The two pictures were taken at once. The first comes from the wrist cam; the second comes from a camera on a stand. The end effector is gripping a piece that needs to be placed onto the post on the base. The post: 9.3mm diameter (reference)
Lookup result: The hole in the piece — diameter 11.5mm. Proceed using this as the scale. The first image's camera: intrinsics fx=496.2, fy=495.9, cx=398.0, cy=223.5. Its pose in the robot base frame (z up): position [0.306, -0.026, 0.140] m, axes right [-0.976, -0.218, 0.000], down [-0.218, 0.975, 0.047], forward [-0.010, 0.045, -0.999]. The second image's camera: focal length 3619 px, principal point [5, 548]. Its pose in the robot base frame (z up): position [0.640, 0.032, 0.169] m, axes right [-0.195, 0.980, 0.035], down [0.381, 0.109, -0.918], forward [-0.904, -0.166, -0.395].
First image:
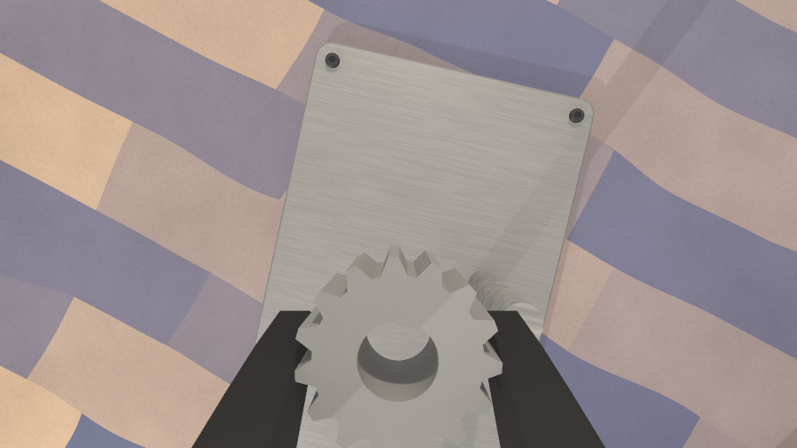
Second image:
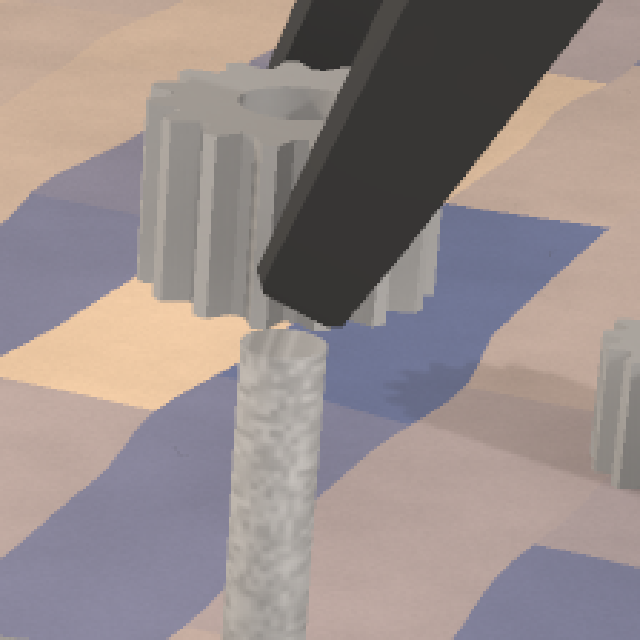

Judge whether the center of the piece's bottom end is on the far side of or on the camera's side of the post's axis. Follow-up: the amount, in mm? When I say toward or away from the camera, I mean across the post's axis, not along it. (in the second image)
25.9 mm to the camera's side
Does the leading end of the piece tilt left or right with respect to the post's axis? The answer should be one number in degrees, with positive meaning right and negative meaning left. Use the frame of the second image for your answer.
0
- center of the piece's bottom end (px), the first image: [398, 328]
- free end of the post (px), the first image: [521, 324]
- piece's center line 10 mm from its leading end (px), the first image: [398, 344]
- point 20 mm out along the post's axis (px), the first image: [550, 354]
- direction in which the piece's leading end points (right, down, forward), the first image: [0.00, -0.05, 1.00]
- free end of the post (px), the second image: [283, 343]
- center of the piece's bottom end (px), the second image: [285, 280]
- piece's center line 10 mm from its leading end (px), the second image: [291, 183]
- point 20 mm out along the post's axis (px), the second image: [296, 164]
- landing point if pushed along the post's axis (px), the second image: [274, 430]
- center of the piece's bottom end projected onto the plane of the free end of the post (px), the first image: [398, 308]
